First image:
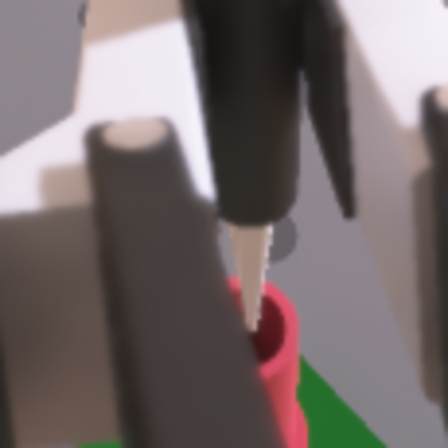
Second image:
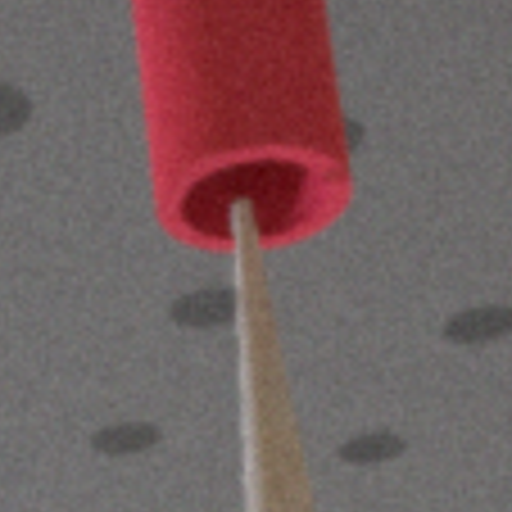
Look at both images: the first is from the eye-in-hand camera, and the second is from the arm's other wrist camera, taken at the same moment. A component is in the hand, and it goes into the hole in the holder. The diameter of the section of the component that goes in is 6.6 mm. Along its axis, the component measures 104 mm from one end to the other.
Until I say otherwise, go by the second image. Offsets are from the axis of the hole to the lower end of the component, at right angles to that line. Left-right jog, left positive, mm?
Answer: -1.0 mm

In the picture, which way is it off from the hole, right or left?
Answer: left
